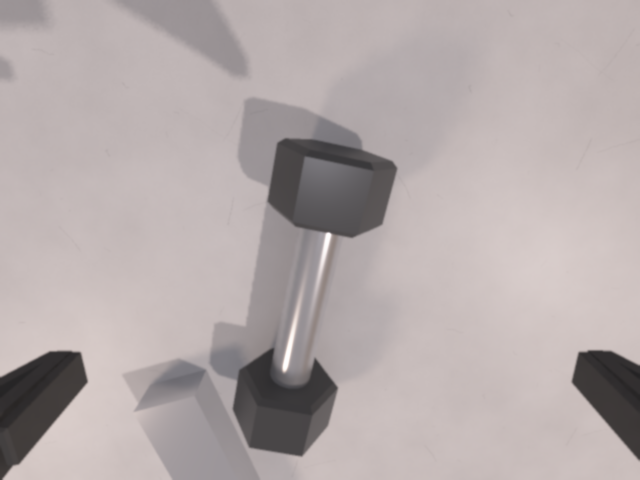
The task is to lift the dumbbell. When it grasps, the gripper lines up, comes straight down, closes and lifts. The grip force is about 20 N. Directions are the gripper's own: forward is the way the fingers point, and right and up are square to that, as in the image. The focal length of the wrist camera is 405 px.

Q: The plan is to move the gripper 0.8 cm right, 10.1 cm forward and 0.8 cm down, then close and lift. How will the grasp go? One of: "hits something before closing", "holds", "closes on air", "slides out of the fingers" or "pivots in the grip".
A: closes on air

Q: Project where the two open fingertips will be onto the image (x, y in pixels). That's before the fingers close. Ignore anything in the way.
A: (229, 243) and (460, 242)

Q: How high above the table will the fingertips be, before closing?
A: 5.5 cm
